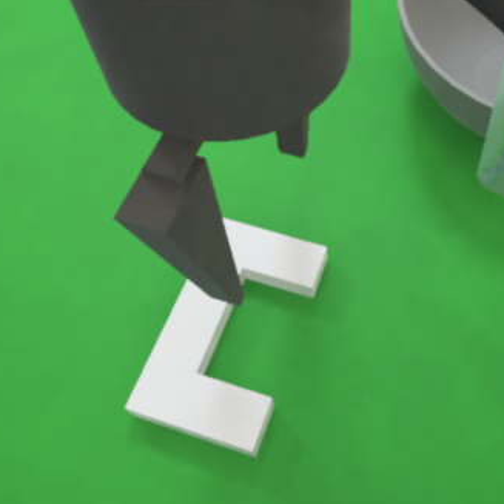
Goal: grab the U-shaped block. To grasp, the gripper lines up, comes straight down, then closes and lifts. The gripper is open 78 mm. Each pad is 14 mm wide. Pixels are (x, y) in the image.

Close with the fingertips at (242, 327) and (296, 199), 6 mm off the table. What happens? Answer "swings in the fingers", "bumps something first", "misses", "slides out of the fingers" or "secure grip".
secure grip
